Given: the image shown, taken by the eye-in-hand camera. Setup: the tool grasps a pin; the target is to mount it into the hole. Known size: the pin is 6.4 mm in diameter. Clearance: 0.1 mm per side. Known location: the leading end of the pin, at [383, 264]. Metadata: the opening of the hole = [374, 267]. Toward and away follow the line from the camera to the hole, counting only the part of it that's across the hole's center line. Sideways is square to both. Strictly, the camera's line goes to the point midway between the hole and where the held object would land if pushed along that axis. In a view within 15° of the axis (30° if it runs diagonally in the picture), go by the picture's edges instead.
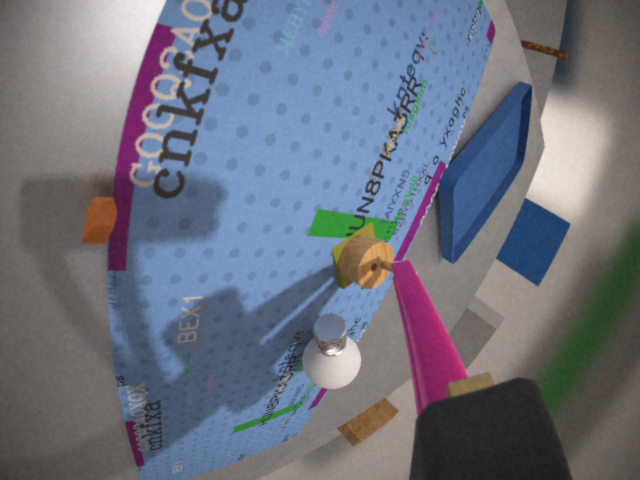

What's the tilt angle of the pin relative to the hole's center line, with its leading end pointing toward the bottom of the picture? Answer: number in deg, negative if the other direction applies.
6
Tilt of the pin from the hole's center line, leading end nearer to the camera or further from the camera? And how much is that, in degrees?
Can't tell exactly from this view: somewhere between 20° nearer and 14° further. A closer look or another angle would help.
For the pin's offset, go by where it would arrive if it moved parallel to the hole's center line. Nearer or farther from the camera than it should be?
farther
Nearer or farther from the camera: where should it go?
nearer
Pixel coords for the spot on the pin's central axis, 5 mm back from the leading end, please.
[388, 266]
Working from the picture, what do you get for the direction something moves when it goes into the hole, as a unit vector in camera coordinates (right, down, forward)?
[-0.55, -0.33, 0.77]
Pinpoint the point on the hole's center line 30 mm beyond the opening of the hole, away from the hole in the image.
[404, 284]
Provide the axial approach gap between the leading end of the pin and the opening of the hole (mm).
3.2
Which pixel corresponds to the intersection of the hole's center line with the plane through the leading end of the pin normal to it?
[377, 269]
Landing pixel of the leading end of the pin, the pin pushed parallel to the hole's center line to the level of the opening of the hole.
[380, 263]
